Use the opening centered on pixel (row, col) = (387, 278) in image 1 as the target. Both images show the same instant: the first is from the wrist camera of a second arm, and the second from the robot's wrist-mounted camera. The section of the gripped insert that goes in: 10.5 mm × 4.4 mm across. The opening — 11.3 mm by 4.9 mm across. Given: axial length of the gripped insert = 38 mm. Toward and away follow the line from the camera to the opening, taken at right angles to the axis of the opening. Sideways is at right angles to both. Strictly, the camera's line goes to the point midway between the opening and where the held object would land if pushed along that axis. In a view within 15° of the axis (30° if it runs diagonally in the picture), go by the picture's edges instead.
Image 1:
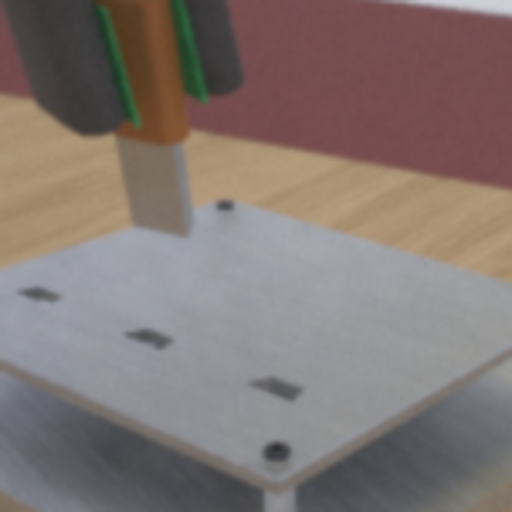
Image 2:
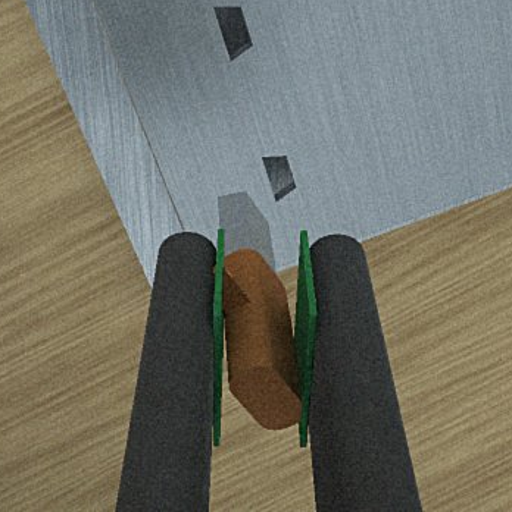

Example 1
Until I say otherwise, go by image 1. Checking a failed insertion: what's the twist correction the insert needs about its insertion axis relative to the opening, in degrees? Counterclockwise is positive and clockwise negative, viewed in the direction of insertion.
-14°
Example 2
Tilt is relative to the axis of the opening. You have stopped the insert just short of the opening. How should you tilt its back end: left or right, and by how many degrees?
Right, 3°
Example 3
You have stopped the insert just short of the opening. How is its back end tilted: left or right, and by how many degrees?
Left, 3°
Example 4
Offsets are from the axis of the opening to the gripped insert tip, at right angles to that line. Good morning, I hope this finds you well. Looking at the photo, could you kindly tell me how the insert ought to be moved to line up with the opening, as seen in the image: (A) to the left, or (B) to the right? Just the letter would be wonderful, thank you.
B
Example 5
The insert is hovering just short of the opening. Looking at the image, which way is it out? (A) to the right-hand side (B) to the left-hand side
B
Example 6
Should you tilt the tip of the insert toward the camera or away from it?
toward
